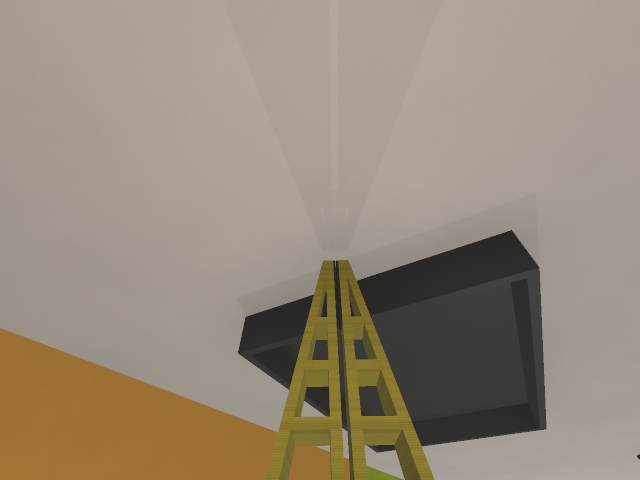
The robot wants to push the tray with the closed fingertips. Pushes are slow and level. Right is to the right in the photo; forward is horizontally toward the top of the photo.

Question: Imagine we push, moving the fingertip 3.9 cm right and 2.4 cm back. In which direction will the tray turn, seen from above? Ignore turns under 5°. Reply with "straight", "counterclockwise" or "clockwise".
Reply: clockwise

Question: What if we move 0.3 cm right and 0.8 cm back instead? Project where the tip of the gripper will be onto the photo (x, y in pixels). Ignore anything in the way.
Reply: (342, 279)

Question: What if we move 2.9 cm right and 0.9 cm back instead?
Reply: (403, 279)
